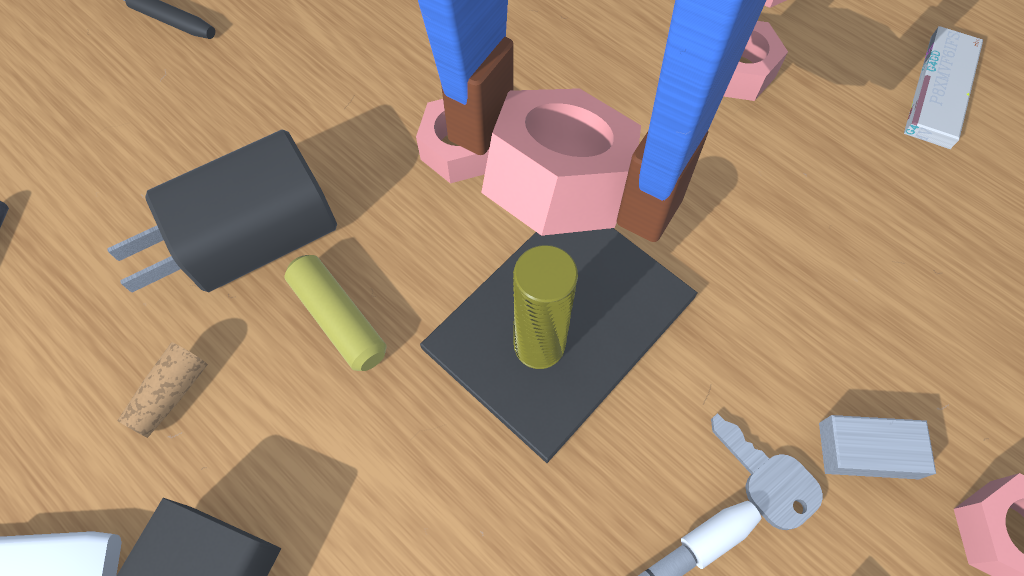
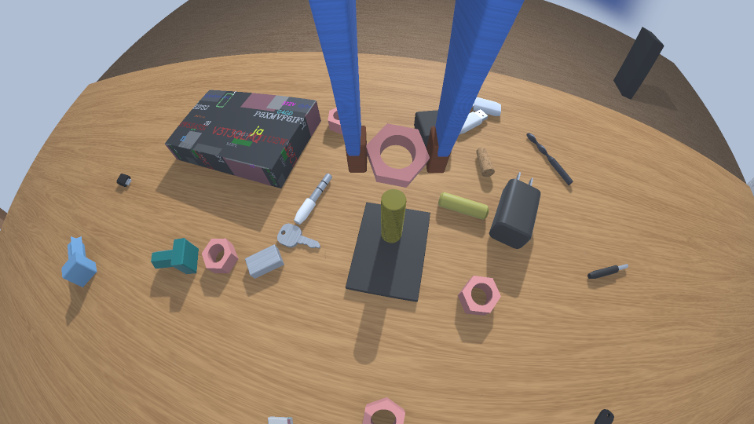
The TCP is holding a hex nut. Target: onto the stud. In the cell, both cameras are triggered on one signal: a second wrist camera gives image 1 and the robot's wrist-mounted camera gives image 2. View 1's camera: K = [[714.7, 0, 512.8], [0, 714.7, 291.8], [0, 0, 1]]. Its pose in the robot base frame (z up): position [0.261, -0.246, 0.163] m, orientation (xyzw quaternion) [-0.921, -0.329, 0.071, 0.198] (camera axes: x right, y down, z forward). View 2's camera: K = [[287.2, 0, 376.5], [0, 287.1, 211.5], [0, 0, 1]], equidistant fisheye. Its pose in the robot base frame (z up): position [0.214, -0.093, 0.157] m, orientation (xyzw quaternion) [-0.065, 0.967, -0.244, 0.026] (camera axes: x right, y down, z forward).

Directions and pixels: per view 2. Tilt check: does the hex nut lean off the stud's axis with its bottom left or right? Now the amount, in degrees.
3° left
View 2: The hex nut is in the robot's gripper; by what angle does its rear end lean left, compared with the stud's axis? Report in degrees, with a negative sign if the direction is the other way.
-3
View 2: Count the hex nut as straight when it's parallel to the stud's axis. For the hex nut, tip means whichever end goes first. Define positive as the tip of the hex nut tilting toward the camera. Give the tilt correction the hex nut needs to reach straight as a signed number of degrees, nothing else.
21
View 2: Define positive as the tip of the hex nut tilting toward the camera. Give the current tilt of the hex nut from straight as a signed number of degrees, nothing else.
-21
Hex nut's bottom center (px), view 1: (553, 188)
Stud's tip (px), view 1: (545, 272)
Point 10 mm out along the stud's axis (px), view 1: (547, 253)
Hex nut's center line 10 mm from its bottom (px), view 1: (565, 145)
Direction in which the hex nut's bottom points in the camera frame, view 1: [-0.17, 0.67, 0.72]
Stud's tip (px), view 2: (393, 199)
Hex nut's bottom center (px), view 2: (396, 160)
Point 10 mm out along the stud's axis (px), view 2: (394, 190)
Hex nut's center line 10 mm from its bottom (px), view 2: (397, 154)
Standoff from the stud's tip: 38 mm
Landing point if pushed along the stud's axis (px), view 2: (393, 199)
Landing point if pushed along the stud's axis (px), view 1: (545, 272)
